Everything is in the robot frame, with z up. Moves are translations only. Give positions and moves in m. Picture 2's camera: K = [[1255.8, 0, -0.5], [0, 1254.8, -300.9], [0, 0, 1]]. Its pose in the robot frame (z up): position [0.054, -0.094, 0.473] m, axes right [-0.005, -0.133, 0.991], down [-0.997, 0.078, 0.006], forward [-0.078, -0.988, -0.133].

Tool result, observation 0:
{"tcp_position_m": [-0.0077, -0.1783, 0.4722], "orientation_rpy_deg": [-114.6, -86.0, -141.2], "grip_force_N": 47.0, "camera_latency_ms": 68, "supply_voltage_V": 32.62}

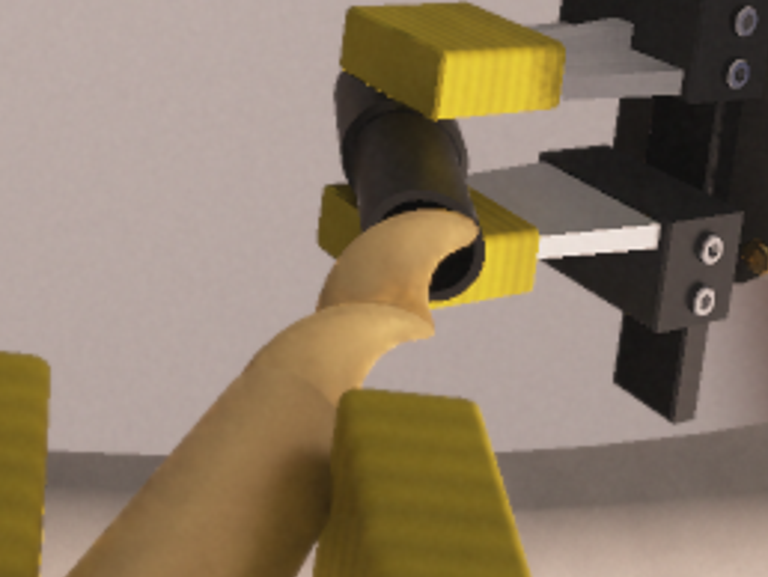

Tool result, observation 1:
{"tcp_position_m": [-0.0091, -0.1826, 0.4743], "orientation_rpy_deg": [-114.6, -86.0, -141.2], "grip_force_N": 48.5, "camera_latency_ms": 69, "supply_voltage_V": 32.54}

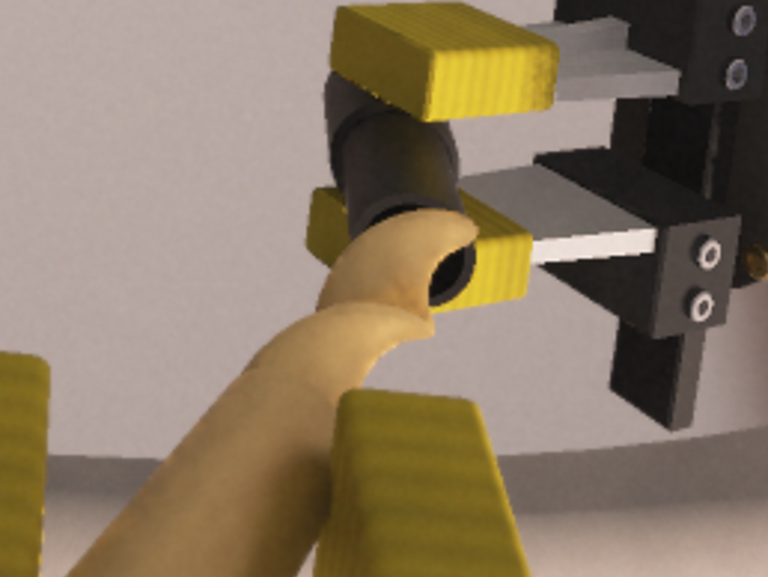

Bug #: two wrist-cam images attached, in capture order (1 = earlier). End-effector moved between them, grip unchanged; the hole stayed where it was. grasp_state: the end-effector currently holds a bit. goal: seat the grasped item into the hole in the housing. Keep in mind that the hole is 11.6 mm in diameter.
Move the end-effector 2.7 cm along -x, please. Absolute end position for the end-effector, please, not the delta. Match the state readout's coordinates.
[-0.0361, -0.1826, 0.4743]
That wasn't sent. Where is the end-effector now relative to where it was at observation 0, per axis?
[-0.0014, -0.0043, 0.0021]
